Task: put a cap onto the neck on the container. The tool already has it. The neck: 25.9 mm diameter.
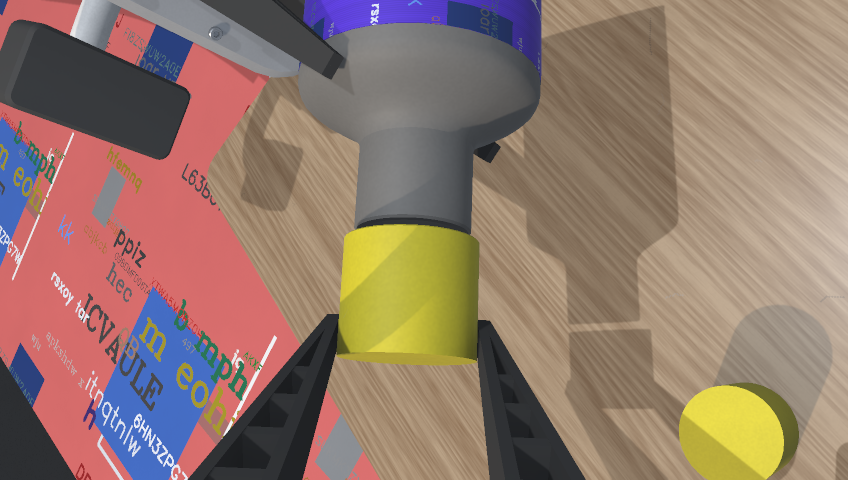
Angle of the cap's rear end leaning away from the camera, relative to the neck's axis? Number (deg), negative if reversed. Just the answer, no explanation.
0.3
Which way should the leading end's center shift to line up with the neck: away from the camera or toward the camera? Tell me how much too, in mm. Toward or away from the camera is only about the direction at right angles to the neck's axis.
Away, 3.3 mm
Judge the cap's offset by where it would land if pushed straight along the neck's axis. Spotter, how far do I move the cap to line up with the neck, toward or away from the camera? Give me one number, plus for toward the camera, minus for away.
-3.3 mm
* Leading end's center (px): [412, 241]
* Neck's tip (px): [412, 232]
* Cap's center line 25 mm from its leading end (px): [406, 358]
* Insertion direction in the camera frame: [0.04, -0.97, 0.24]
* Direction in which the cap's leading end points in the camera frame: [0.04, -0.97, 0.24]
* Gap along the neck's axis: 2.8 mm
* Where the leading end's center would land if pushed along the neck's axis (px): [412, 228]
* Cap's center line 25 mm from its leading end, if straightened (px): [406, 358]
